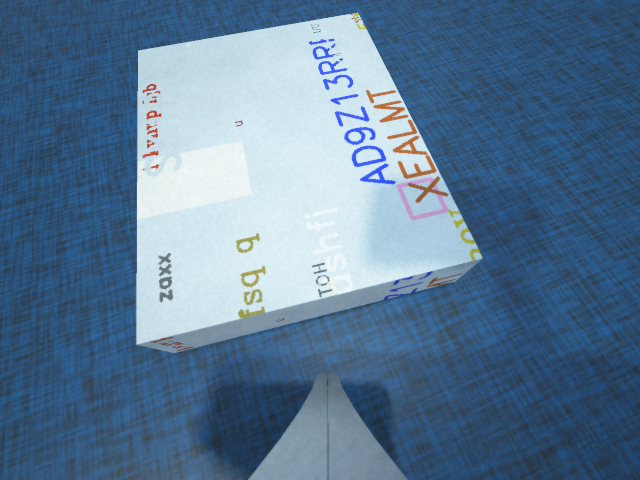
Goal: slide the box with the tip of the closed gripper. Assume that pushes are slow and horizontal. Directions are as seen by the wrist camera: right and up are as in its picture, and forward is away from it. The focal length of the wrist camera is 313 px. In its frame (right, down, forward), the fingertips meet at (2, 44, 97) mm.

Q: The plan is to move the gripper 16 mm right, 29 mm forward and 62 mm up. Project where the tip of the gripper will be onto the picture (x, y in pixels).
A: (365, 194)

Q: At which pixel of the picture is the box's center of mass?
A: (281, 155)

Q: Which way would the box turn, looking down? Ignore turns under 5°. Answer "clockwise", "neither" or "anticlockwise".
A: anticlockwise

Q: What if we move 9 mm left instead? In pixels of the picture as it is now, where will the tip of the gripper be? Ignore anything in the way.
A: (298, 382)

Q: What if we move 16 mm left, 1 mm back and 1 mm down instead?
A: (275, 387)

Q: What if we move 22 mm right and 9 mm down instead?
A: (399, 410)

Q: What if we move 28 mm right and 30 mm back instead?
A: (463, 447)
